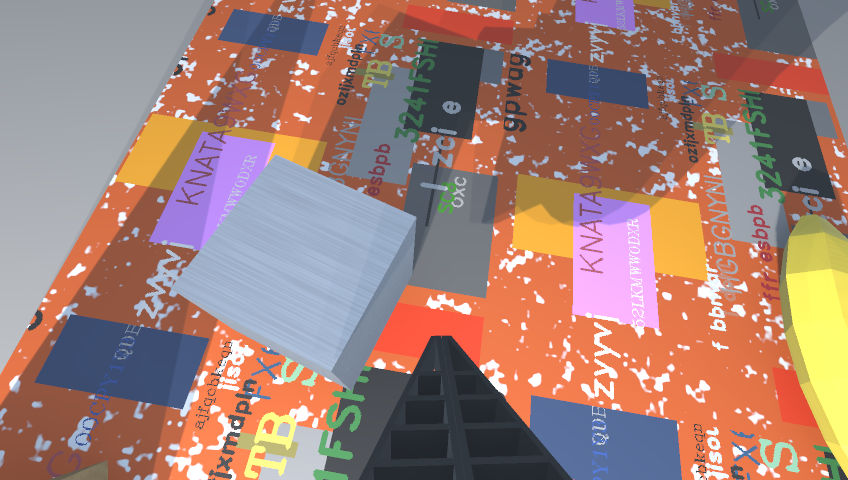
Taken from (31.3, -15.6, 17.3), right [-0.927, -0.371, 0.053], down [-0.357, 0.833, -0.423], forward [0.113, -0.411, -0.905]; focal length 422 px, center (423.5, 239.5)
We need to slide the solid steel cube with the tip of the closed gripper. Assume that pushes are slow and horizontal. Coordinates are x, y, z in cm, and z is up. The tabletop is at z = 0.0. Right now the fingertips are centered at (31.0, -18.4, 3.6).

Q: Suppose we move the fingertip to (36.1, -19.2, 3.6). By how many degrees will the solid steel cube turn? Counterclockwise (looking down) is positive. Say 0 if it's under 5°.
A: 0
